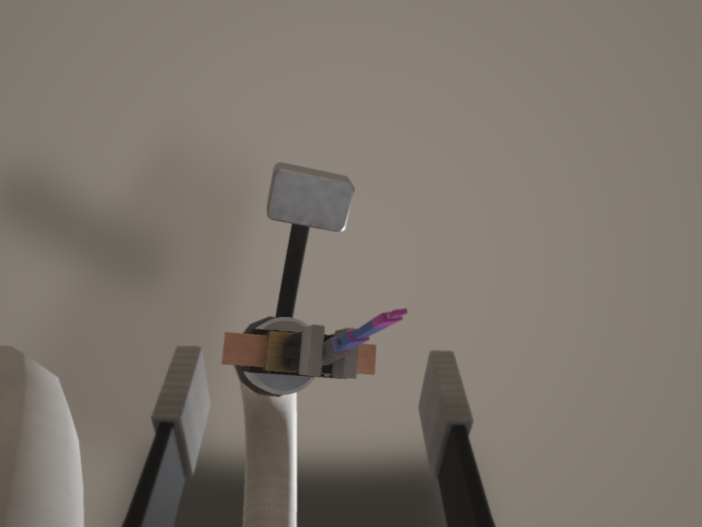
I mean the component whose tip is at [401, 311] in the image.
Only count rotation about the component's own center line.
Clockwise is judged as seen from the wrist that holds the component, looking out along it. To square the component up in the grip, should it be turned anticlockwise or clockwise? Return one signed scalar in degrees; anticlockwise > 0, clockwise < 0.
13
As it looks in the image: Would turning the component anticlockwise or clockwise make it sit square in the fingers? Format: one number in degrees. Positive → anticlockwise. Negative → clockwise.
-13
